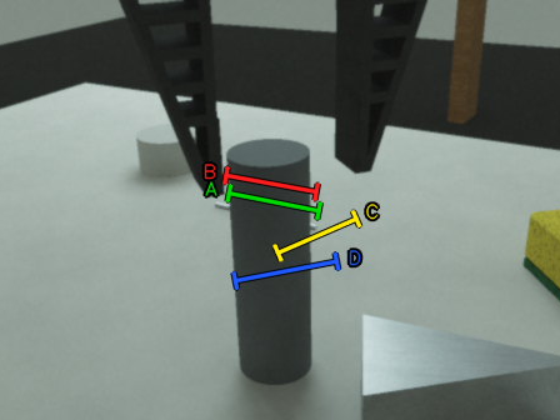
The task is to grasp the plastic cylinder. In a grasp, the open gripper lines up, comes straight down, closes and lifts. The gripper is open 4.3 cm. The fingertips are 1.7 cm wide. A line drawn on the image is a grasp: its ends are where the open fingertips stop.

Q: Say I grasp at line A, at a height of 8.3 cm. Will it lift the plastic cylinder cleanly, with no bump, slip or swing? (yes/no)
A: yes
